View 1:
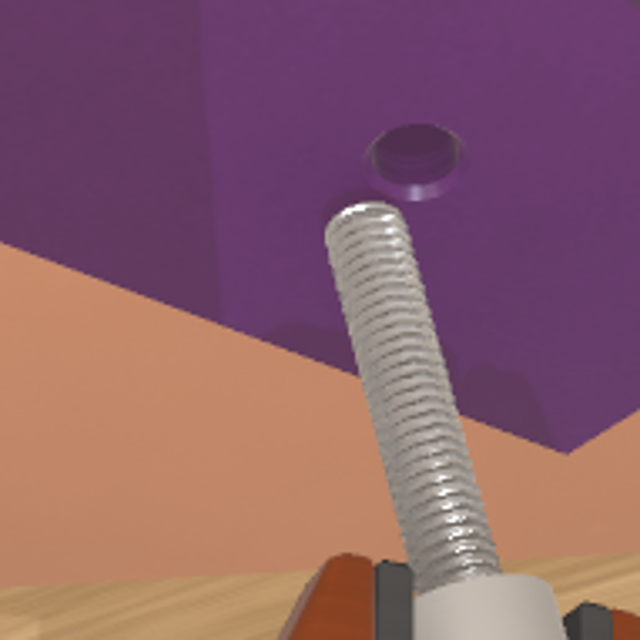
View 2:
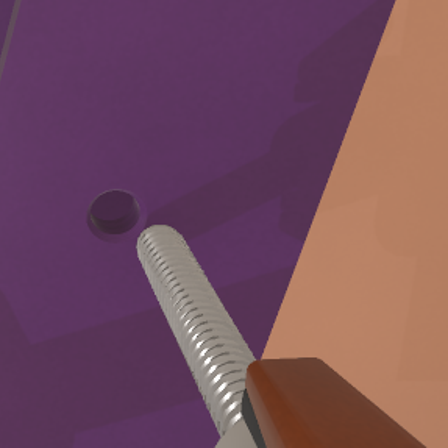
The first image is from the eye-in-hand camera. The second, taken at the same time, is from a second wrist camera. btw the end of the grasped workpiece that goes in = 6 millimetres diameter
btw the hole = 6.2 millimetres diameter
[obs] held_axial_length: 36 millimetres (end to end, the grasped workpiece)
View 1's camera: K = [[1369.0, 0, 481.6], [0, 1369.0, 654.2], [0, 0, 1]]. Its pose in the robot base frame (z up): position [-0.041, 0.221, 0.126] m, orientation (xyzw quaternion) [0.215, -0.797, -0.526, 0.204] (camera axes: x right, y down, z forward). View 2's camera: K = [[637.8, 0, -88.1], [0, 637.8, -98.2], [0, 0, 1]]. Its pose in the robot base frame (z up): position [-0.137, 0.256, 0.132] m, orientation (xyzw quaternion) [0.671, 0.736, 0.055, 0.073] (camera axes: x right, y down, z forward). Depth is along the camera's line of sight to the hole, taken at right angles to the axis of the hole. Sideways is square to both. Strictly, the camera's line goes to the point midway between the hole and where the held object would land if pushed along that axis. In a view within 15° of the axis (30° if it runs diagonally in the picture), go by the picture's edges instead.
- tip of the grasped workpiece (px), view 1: (364, 227)
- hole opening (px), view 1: (416, 163)
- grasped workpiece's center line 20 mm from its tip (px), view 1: (428, 469)
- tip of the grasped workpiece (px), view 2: (160, 246)
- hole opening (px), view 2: (116, 216)
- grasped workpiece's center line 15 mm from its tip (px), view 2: (206, 334)
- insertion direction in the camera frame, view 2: [0.03, -0.18, 0.98]
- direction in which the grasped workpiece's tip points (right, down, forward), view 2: [0.08, -0.04, 1.00]
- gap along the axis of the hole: 2.6 mm
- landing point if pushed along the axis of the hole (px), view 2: (153, 231)
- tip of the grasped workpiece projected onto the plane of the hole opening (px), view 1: (361, 197)

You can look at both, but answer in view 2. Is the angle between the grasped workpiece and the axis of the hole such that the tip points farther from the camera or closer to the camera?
farther

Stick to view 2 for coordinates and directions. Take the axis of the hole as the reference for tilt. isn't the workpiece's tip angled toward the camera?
no

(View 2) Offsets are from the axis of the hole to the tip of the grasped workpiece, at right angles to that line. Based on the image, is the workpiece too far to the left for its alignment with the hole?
No

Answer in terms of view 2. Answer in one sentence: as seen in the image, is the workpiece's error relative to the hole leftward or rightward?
Its error is rightward.

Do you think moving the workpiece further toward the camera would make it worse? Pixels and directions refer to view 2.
No

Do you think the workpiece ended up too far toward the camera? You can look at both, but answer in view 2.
No
